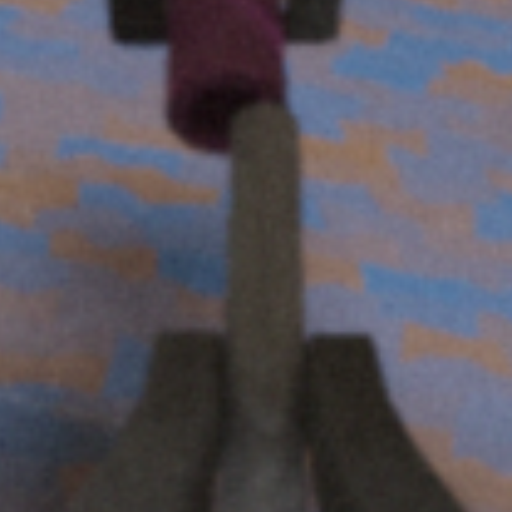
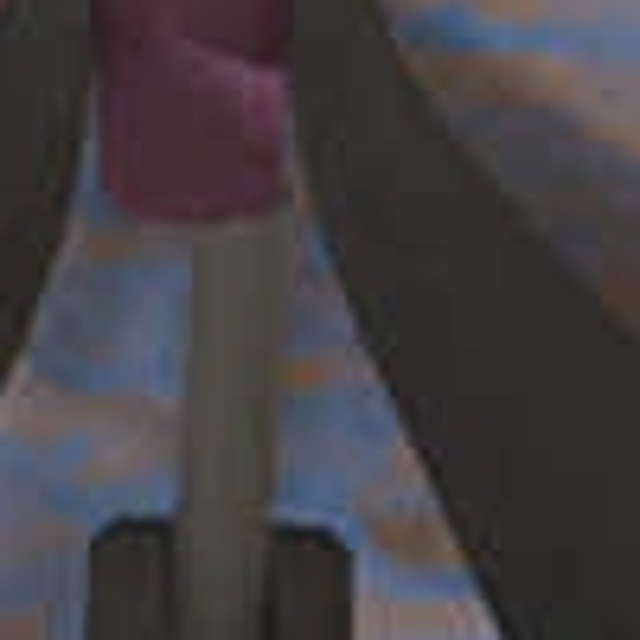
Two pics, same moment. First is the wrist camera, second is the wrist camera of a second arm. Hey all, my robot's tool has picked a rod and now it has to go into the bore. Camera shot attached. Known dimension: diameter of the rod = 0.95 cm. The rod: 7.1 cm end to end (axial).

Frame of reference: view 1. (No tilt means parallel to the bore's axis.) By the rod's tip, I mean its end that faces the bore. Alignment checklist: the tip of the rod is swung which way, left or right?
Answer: right

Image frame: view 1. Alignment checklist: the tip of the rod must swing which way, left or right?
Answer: left

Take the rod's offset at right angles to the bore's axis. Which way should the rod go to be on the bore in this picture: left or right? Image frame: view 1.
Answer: left

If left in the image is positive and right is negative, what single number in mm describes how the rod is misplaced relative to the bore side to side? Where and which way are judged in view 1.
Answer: -5.2 mm

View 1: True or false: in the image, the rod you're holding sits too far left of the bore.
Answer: False
